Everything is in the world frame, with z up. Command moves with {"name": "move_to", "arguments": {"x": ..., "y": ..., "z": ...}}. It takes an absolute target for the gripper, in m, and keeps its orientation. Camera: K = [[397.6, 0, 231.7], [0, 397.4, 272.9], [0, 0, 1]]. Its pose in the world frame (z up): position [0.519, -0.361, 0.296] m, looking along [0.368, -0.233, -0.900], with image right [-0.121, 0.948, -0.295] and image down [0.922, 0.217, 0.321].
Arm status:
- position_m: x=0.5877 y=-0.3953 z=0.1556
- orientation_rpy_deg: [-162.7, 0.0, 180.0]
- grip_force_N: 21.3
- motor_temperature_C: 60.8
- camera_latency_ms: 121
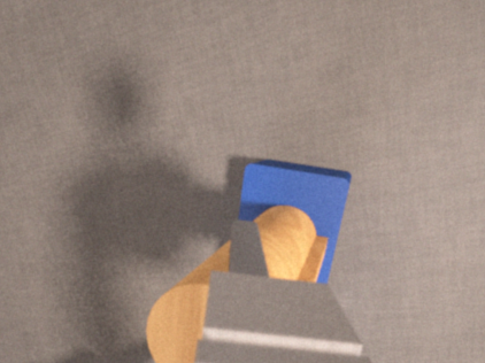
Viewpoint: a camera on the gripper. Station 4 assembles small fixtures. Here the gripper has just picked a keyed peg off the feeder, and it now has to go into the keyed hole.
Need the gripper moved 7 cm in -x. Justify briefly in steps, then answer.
Now at x=0.5877 y=-0.3953 z=0.1556
Move by x=-0.0700 y=0.0000 z=0.0000
x: 0.5877 - 0.0700 = 0.5177
y: -0.3953 + 0.0000 = -0.3953
z: 0.1556 + 0.0000 = 0.1556
Answer: {"name": "move_to", "arguments": {"x": 0.5177, "y": -0.3953, "z": 0.1556}}
